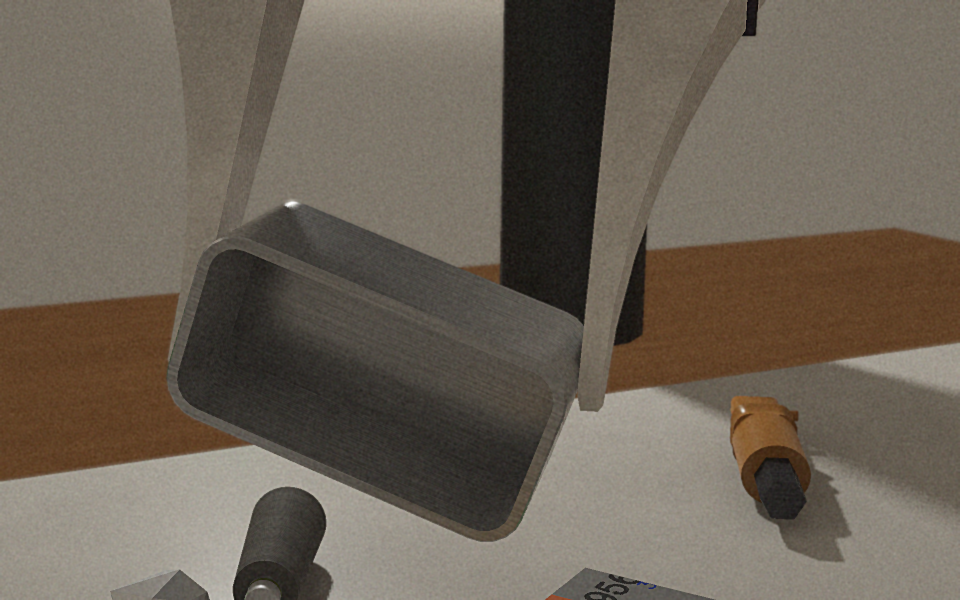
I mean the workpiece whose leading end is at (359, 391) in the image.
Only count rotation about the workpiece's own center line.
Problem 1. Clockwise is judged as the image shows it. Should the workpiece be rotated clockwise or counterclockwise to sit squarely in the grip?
counterclockwise
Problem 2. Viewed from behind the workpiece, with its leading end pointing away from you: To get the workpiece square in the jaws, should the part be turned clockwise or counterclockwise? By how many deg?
clockwise, 20°
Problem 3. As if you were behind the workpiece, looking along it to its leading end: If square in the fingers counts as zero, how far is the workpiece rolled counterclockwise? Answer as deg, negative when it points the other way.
20
